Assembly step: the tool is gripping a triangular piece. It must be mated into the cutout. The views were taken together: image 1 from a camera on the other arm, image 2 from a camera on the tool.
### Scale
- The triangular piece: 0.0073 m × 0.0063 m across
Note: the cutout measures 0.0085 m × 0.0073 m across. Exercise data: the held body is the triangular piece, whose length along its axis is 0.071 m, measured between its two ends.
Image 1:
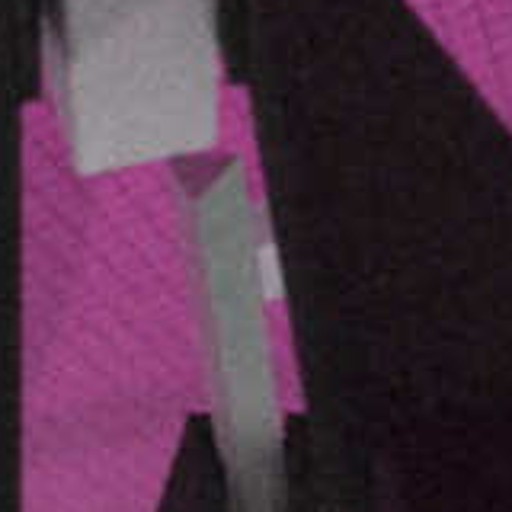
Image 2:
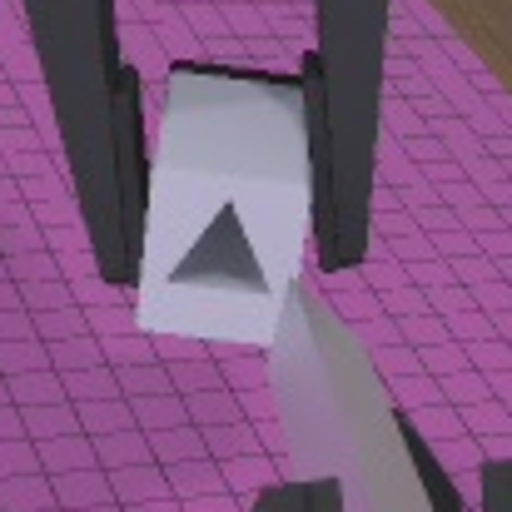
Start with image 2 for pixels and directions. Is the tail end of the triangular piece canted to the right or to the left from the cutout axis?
Right

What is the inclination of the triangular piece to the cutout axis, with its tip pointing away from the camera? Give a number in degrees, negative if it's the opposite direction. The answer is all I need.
5

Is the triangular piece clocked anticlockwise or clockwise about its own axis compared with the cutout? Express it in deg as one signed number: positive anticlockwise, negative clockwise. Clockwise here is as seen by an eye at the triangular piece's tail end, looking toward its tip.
23

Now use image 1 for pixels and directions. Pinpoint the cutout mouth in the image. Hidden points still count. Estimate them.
x=127, y=102

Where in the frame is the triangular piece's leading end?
x=199, y=170

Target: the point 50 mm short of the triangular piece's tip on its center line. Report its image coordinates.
x=251, y=484

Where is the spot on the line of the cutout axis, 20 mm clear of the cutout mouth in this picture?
x=134, y=246

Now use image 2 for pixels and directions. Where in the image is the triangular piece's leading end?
x=305, y=327

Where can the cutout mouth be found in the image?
x=222, y=259

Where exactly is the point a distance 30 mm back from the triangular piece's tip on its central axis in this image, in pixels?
x=360, y=482

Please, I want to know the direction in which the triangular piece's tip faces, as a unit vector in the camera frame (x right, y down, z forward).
[-0.10, -0.42, 0.90]

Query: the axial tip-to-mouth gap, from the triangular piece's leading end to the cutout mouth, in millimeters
11.1 mm

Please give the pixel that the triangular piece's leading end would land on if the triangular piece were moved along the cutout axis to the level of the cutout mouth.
x=304, y=270

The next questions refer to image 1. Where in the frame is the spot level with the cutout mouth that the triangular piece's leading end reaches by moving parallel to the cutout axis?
x=199, y=86

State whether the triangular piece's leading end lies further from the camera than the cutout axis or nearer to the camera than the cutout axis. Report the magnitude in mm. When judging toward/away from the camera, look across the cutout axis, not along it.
Further, 1.8 mm

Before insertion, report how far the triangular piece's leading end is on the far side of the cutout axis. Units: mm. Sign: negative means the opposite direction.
1.8
